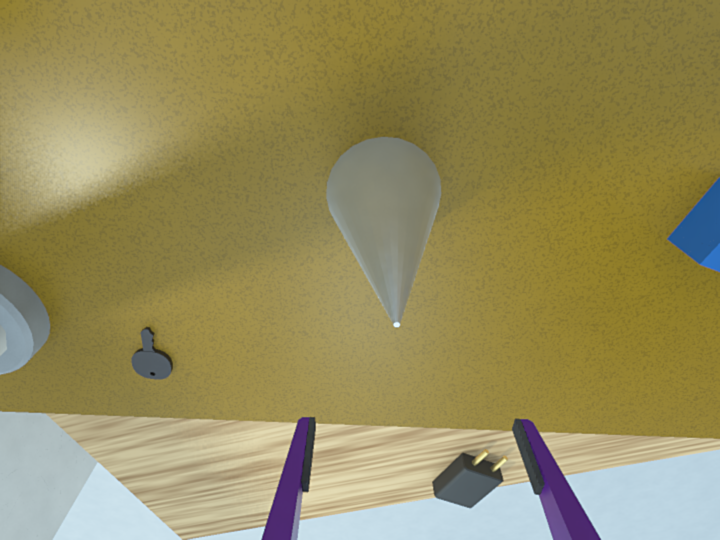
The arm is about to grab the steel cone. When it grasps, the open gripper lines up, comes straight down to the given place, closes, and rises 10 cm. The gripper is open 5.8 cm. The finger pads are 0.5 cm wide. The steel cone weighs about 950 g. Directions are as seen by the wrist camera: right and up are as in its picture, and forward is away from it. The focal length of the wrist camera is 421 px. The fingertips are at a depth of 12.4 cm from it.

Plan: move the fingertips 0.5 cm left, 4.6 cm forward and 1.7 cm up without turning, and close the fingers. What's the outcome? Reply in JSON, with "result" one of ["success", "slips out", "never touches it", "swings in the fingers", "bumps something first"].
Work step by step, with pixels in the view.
Open fingertips: [315, 338] and [459, 339]
Their height above the table: 9.1 cm
Way in: clear.
Between the pads: nothing. They close 1.6 cm to the side of it.
Answer: {"result": "never touches it"}

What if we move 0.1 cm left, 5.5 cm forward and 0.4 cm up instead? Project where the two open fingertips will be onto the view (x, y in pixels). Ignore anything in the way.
[326, 364] and [462, 366]

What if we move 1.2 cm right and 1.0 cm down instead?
[358, 455] and [555, 457]

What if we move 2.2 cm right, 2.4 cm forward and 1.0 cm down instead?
[385, 425] and [550, 426]

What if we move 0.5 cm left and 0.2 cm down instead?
[298, 428] and [495, 430]

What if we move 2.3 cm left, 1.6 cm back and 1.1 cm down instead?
[219, 487] and [444, 489]
